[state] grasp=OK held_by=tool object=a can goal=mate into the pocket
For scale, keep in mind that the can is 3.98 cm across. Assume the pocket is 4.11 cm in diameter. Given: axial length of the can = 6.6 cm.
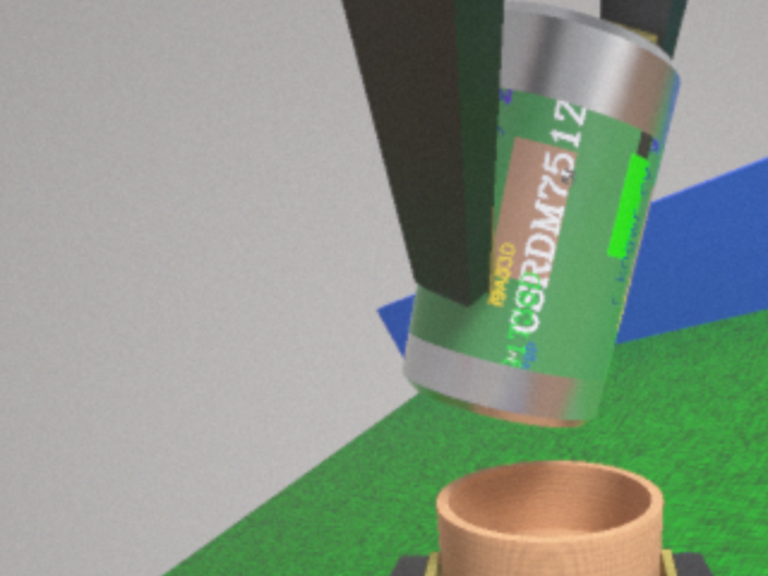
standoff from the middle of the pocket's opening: 17.7 mm

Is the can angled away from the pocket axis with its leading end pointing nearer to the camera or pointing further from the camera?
nearer

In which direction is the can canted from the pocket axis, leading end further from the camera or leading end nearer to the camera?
nearer
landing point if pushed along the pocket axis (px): (501, 482)

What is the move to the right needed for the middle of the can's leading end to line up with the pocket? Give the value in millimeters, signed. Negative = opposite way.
9.9

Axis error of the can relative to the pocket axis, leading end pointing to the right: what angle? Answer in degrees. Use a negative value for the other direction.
-14

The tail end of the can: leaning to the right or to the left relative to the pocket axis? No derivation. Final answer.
right
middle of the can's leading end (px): (498, 401)
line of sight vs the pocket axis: 69°
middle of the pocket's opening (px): (550, 496)
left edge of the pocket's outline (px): (448, 498)
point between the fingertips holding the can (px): (548, 207)

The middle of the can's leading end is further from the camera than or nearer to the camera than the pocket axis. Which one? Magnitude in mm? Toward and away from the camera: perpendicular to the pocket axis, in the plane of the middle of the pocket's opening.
further, 8.4 mm
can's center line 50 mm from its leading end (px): (555, 137)
